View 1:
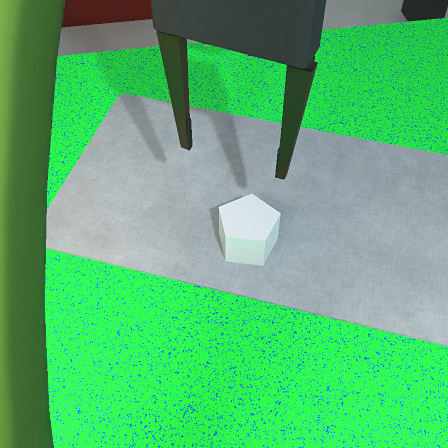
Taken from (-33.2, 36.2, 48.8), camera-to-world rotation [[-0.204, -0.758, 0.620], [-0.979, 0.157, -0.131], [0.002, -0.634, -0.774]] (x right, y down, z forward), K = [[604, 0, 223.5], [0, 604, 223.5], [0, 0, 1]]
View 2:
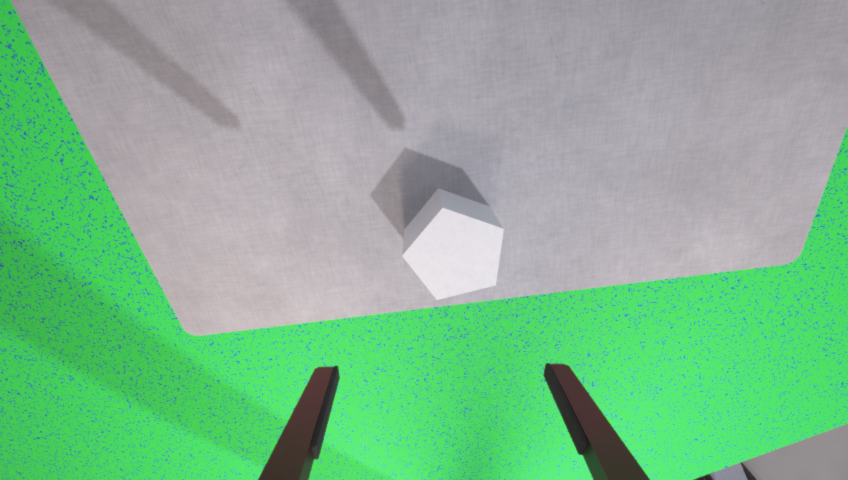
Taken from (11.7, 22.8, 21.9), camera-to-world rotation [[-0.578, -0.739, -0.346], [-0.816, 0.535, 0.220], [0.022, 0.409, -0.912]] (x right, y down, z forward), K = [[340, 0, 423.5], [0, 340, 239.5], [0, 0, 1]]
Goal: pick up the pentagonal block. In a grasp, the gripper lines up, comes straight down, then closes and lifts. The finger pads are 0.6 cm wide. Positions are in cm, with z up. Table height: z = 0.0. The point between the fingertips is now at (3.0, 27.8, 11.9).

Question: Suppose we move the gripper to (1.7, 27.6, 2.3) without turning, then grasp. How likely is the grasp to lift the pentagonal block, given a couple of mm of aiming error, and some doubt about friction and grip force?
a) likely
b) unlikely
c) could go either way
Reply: a

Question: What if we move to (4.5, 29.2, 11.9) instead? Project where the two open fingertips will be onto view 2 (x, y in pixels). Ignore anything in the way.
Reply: (284, 364) and (493, 361)

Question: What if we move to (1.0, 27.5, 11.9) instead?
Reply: (378, 397) and (573, 395)

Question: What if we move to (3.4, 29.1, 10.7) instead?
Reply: (314, 358) and (502, 356)

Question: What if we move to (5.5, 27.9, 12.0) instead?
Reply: (288, 333) and (510, 331)

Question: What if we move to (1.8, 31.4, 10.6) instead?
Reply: (303, 400) and (477, 398)

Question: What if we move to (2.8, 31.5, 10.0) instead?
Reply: (289, 380) and (461, 378)

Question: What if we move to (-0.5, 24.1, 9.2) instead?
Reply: (461, 338) and (628, 336)

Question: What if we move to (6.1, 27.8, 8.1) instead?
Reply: (310, 267) and (484, 266)
